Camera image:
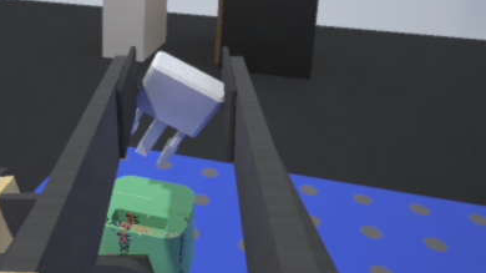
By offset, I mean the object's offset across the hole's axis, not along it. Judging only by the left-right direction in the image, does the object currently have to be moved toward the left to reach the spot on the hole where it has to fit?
Yes

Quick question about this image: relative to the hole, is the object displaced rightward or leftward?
It's displaced rightward.

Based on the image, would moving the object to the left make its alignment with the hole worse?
No

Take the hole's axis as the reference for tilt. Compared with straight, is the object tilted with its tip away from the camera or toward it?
It's tilted with its tip away from the camera.

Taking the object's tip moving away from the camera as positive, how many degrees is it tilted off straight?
28°

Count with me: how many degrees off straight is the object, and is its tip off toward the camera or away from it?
28 degrees, away from the camera.

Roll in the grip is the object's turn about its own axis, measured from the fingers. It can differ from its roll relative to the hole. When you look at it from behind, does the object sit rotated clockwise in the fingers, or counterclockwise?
clockwise

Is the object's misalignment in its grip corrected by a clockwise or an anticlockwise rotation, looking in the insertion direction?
Anticlockwise

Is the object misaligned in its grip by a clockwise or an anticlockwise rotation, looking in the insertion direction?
Clockwise

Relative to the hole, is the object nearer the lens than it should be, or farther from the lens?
Farther

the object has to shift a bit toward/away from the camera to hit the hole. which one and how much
toward, 5 mm

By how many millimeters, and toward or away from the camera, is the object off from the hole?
5 mm away from the camera.

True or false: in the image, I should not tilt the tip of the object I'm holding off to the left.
True

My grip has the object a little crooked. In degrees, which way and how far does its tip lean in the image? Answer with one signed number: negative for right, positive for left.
18°

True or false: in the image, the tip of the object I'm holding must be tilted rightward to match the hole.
True
